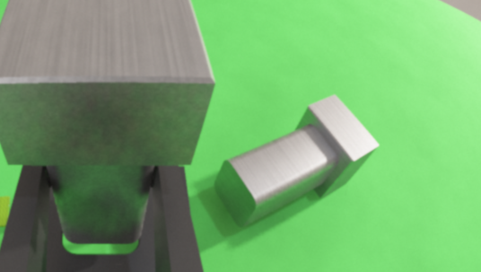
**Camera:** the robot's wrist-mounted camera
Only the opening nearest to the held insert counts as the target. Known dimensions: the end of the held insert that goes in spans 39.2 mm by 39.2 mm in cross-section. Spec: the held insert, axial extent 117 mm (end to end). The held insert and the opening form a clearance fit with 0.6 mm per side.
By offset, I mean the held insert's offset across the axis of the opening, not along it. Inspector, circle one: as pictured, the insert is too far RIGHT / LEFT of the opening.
Right
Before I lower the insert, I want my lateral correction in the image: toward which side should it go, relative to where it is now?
The left.
